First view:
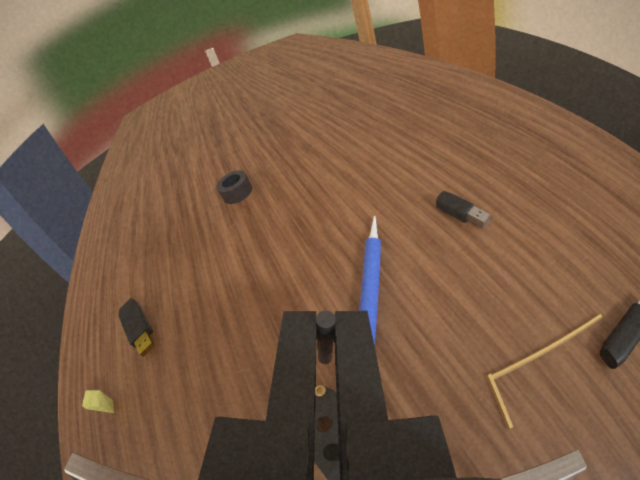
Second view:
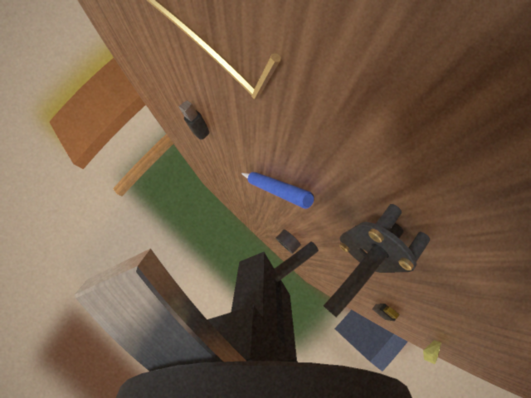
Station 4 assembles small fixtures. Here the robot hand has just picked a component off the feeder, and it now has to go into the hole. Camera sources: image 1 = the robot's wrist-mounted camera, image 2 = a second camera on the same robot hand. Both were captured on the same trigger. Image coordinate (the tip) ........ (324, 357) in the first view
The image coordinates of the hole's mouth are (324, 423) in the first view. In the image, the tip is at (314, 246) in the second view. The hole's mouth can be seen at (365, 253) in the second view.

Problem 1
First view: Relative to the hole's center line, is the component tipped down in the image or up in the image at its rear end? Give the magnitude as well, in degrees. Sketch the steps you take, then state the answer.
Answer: Tip at (324, 357)
30 mm back along its center line: (325, 329)
If it were straight, that would be at (304, 328)
The difference has a component of 1.9 px down in the image
At about 2.64 px/mm, that's 1.9 / 2.64 = 0.7 mm
Its rear end leans asin(0.7 / 30) = 1° that way, so its tip points up in the image
Answer: 1 degree down
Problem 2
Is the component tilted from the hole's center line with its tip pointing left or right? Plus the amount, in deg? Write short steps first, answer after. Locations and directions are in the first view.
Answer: Tip at (324, 357)
30 mm back along its center line: (325, 329)
If it were straight, that would be at (304, 328)
The difference has a component of 20.5 px right
At about 2.86 px/mm, that's 20.5 / 2.86 = 7.2 mm
Its rear end leans asin(7.2 / 30) = 14° that way, so its tip points left
Answer: 14 degrees left
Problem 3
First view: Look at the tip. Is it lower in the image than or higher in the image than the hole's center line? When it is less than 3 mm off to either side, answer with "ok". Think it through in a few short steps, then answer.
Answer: Tip at (324, 357), hole at (324, 423)
Gap along the axis ≈ 8.3 mm
Pushed straight in, it lands at (329, 363)
Its miss has a component of 60.3 px up in the image
Scale that way ≈ 2.18 px/mm
Offset = 60.3 / 2.18 = 27.7 mm
Answer: higher
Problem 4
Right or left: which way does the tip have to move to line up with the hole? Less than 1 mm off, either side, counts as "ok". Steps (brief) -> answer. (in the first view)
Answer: Tip at (324, 357), hole at (324, 423)
Gap along the axis ≈ 8.3 mm
Pushed straight in, it lands at (329, 363)
Its miss has a component of 5.1 px right
Scale that way ≈ 2.28 px/mm
Offset = 5.1 / 2.28 = 2.2 mm
Answer: left
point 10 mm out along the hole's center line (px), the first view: (318, 420)
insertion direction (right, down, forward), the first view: [0.24, 0.64, 0.73]
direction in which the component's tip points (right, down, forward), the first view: [0.00, 0.64, 0.77]
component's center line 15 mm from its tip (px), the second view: (290, 264)
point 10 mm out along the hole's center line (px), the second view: (350, 272)
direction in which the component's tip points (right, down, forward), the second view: [0.81, -0.53, 0.27]
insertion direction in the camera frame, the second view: [0.69, -0.71, 0.17]
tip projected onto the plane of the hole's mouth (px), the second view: (325, 234)
